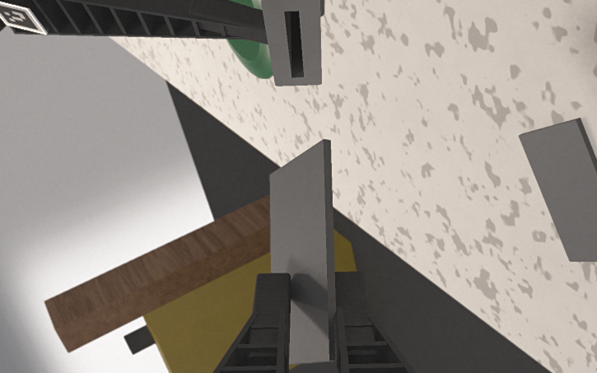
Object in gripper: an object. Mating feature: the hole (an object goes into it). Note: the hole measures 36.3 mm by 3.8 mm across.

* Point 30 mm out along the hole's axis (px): (296, 147)
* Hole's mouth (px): (294, 47)

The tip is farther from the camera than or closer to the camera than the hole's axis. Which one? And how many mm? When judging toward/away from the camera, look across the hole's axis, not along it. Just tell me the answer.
Farther, 12.5 mm

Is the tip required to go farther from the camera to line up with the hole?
No
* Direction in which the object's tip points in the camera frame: [-0.02, -0.98, 0.19]
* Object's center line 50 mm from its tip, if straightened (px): (300, 330)

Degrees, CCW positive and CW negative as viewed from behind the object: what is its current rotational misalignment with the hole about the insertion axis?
-29°
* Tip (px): (298, 158)
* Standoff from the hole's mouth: 28.5 mm
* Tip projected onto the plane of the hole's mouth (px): (296, 68)

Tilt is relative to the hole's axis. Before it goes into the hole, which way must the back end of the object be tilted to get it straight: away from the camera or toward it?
The back end must be tilted 2° toward the camera.

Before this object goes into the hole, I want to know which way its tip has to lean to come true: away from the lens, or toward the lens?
Away from the lens
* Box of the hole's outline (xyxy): [284, 10, 304, 77]

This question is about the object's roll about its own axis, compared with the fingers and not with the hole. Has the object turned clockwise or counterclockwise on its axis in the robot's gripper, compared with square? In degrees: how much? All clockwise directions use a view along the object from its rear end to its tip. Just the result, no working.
Clockwise, 28°
